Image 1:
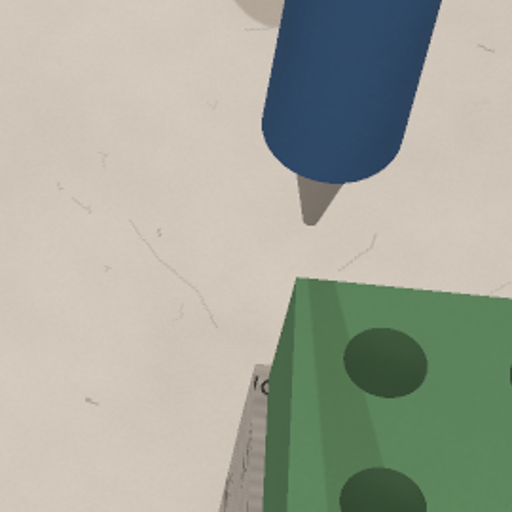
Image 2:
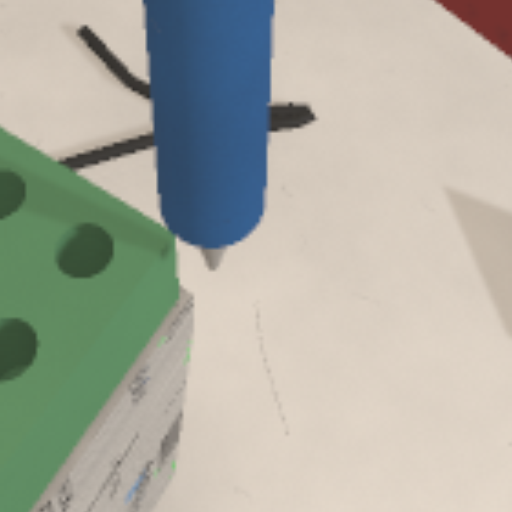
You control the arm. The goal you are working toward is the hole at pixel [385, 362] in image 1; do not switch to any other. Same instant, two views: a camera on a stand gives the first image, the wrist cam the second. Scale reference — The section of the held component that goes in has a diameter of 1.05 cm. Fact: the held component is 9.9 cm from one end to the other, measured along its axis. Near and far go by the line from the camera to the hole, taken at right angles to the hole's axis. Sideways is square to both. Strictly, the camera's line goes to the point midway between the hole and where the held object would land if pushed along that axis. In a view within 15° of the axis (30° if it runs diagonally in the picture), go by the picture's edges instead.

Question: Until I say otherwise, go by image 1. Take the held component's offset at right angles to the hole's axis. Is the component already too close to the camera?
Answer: No
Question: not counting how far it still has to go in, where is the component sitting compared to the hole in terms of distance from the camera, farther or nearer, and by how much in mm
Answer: farther, 19 mm
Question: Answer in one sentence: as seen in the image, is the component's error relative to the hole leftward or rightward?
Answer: Its error is leftward.
